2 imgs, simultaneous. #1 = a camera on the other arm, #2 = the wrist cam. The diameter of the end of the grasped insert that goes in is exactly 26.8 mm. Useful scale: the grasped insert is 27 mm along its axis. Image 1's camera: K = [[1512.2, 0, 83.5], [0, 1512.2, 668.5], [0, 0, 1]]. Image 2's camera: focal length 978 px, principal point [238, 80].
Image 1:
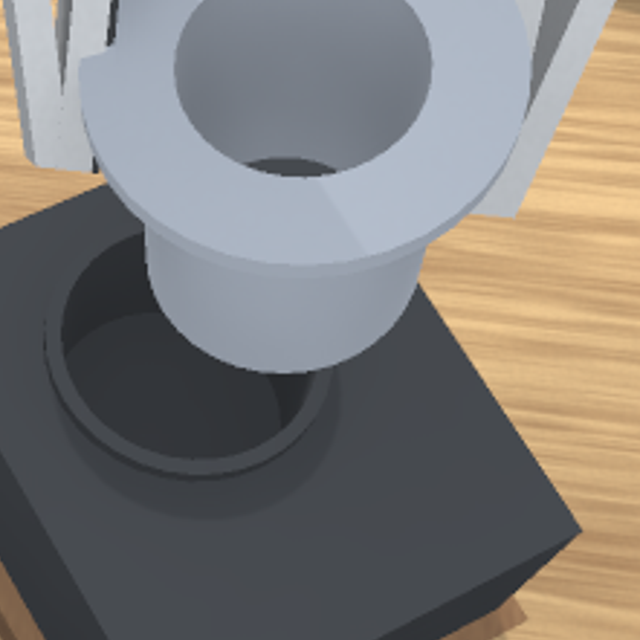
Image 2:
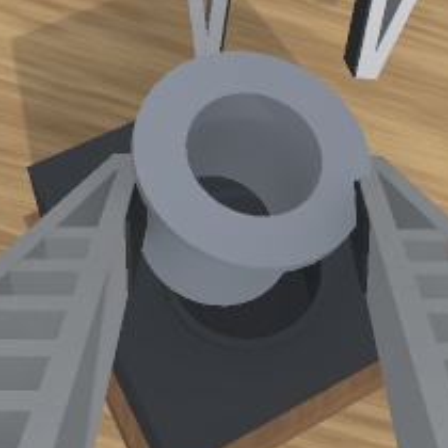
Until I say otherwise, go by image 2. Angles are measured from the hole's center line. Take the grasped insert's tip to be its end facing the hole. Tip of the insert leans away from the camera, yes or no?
No
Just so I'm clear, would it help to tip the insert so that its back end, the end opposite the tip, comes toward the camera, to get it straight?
Yes
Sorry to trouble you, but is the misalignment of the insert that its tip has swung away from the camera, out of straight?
No
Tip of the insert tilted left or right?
Left
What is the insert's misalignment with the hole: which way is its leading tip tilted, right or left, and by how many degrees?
Left, 9 degrees
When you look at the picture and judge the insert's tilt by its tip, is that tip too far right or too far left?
The tip is too far left.
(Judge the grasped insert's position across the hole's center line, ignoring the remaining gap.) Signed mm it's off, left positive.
6.1 mm
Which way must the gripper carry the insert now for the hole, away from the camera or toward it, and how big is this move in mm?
Away from the camera, 1.6 mm.
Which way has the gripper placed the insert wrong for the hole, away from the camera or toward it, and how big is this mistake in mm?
Toward the camera, 1.6 mm.
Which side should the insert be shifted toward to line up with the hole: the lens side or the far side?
the far side
